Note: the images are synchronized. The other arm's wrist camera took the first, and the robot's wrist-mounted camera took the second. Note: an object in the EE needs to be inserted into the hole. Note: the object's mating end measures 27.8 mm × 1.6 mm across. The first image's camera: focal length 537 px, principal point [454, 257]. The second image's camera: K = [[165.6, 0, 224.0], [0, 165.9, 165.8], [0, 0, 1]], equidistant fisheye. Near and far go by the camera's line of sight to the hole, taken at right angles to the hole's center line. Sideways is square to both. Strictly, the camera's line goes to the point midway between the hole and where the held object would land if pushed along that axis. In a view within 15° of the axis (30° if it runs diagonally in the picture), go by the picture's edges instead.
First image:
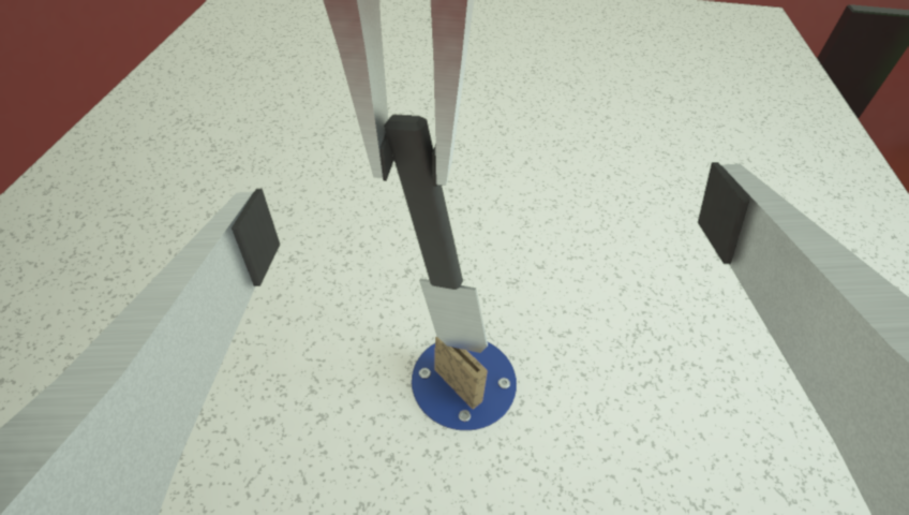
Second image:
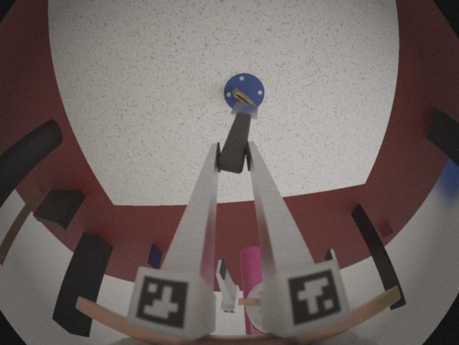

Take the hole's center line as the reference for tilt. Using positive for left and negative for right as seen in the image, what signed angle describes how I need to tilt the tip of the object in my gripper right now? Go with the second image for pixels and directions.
10.4°

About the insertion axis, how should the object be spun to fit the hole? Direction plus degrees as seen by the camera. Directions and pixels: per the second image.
CW 28.6°

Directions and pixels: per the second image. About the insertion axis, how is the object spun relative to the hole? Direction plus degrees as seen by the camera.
CCW 28.6°

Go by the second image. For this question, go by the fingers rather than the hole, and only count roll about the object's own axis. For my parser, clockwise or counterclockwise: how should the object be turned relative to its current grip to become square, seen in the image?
counterclockwise

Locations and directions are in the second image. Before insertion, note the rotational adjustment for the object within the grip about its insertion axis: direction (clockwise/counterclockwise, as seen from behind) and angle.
Counterclockwise, 11.5°

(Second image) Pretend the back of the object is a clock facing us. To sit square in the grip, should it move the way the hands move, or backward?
It should move backward, 11.5°.

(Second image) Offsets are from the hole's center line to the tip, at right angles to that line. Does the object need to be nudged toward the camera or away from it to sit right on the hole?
Toward it
